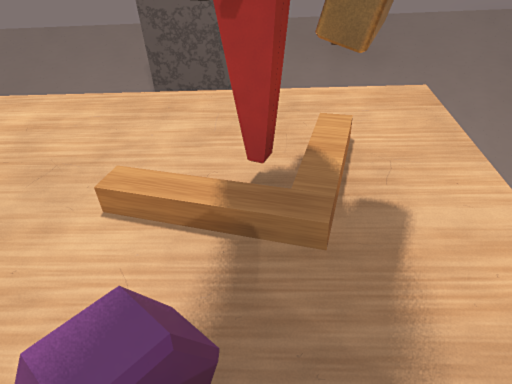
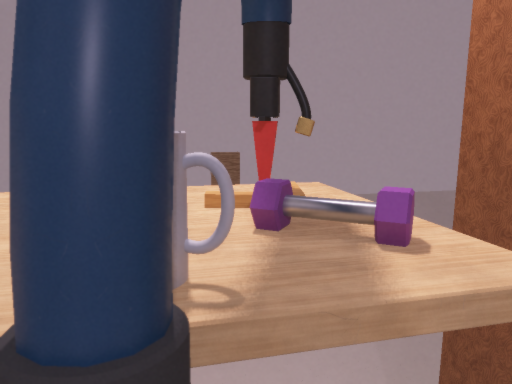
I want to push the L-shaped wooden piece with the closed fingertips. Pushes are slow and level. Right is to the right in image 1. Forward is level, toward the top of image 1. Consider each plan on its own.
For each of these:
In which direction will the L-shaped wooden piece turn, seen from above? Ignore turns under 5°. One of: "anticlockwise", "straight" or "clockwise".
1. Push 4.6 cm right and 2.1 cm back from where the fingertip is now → clockwise
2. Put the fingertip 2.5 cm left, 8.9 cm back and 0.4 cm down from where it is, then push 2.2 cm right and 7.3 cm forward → clockwise
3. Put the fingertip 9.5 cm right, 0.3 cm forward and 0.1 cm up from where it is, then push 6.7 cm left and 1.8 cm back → straight
